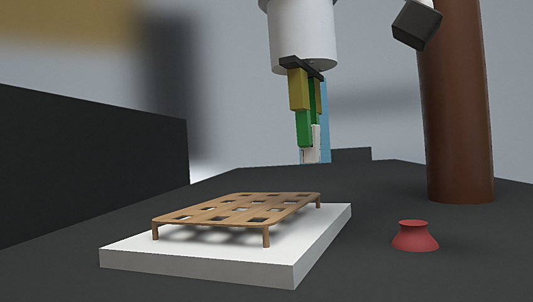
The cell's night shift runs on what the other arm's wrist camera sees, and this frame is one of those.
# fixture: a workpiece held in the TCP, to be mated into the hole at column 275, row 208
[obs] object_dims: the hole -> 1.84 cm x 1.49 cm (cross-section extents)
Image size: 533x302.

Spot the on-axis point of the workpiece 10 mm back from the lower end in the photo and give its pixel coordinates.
[310, 151]

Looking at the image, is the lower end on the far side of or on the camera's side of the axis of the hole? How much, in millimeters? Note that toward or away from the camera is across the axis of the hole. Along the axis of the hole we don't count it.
Unclear from this view: somewhere between 7 mm to the camera's side and 12 mm to the far side. A closer look or another angle would help.

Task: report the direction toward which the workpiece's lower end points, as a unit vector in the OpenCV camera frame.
[0.02, 1.00, 0.03]

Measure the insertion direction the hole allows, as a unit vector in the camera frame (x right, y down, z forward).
[0.06, 1.00, 0.01]

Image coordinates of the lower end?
[311, 162]

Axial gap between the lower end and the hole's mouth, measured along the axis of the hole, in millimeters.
39 mm

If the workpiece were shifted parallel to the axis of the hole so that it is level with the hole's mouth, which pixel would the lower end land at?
[313, 206]

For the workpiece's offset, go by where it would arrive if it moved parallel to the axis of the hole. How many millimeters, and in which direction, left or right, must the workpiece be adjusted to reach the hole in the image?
34 mm, left
